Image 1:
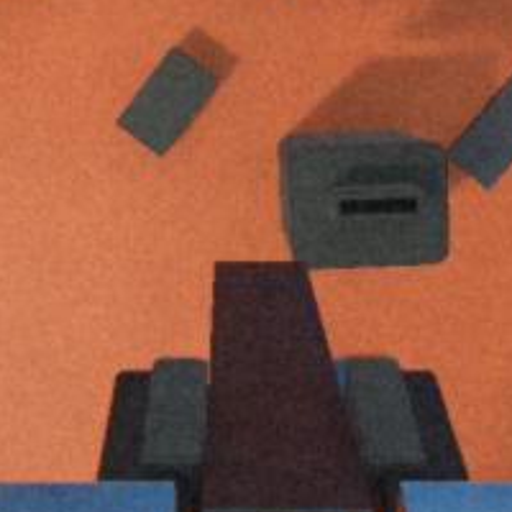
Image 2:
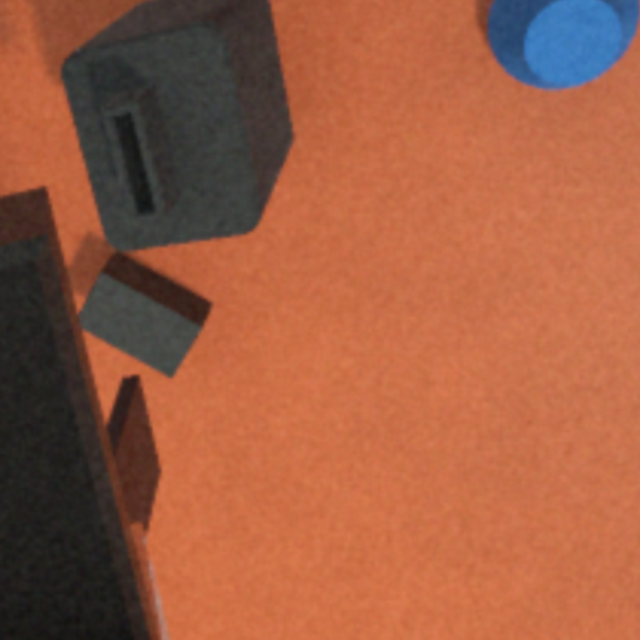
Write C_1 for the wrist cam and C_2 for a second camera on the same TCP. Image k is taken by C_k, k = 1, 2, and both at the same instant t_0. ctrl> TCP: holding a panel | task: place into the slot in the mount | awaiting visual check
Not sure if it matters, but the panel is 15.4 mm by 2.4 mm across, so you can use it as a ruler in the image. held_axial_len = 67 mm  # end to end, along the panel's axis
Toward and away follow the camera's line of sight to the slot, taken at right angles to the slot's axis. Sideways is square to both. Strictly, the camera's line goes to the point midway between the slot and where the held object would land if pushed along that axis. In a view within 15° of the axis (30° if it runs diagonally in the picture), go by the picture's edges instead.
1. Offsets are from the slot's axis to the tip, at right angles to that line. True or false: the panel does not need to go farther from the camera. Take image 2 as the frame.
True
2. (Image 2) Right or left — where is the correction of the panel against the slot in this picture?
Left
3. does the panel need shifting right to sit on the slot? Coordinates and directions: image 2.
no
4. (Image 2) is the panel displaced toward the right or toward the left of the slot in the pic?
toward the right
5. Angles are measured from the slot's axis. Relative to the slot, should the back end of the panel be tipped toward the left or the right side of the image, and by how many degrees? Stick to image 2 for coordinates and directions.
Toward the left side, 4.7 degrees
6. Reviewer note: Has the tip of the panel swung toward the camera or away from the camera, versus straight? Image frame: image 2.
The tip has swung 4.4° away from the camera.
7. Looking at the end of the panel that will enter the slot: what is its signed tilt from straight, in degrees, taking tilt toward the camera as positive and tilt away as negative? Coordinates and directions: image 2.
-4.4°
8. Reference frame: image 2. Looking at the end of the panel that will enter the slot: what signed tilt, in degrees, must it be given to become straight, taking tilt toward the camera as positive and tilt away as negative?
4.4°
